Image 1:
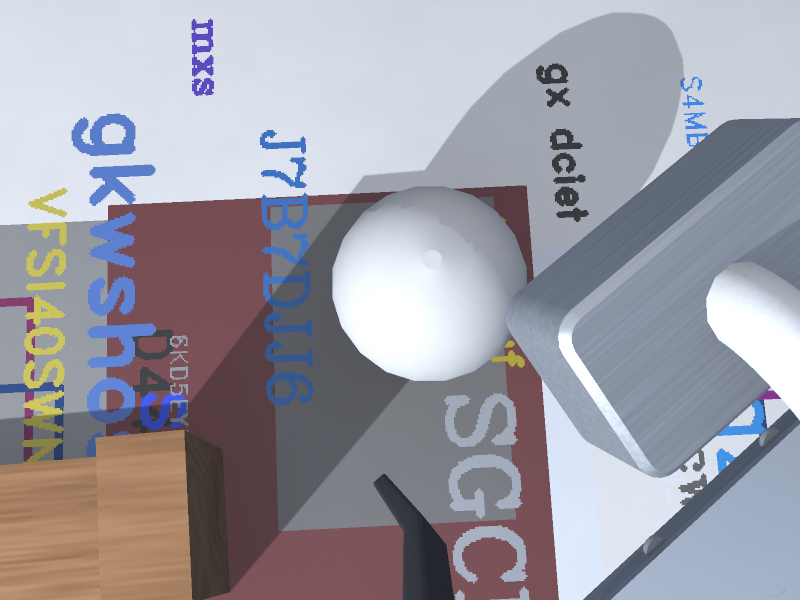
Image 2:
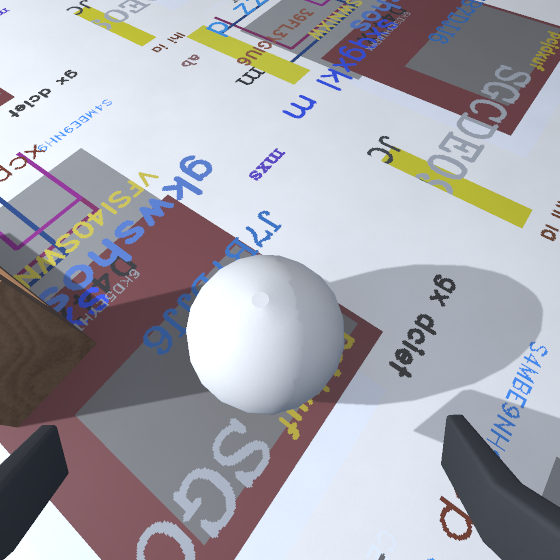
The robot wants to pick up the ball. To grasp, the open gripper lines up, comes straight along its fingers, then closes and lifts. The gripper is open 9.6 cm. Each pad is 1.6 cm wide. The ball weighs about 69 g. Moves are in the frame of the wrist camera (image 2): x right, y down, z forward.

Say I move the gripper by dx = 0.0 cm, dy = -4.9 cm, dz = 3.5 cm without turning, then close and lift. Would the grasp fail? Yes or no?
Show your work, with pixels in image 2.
Open fingertips: (123, 262) and (399, 253)
Their height above the table: 5.7 cm
Way in: clear.
The fingers overlap it by 1.2 cm from their tips.
They meet a corner or a slope.
That's too steep for friction to hold.
Answer: Yes
